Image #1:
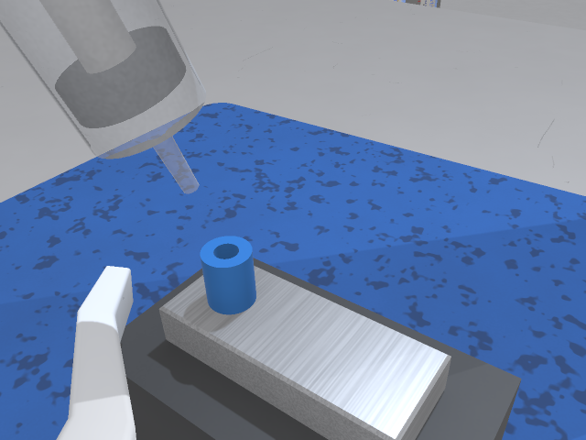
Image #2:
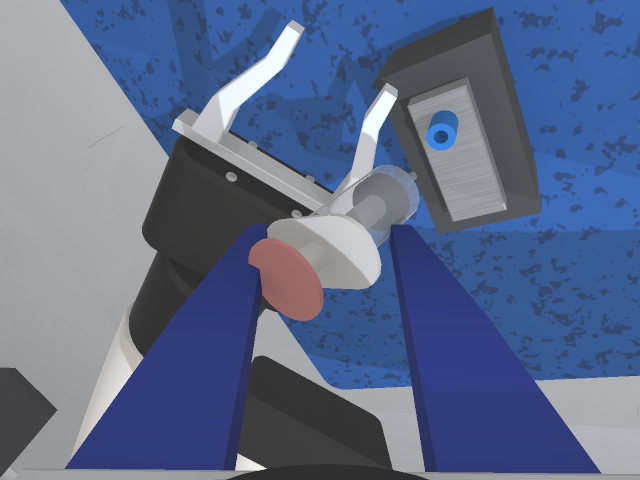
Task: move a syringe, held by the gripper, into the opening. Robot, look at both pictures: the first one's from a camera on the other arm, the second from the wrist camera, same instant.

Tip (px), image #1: (191, 188)
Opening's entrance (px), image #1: (226, 251)
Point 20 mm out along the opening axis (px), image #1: (216, 171)
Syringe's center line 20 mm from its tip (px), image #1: (134, 95)
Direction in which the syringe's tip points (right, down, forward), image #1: [0.34, 0.70, 0.63]
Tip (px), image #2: (413, 175)
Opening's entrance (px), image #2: (440, 137)
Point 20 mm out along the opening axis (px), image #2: (435, 160)
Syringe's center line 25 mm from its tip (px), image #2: (378, 204)
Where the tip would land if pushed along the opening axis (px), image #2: (420, 150)
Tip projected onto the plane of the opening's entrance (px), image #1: (205, 278)

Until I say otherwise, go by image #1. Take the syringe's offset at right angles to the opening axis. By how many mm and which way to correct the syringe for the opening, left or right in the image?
5.1 mm right

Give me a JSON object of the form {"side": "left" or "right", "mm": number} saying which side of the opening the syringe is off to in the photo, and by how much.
{"side": "left", "mm": 5.1}

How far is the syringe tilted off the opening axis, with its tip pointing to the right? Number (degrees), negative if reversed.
19

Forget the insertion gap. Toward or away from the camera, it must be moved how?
Away from the camera

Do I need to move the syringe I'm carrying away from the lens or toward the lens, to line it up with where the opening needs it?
I need to move it away from the lens.

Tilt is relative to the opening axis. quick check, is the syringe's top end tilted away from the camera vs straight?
no

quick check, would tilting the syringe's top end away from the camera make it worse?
no

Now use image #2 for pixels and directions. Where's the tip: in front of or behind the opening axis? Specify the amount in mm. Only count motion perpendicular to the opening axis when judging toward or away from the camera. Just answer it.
7.4 mm behind

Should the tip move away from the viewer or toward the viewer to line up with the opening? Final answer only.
Toward
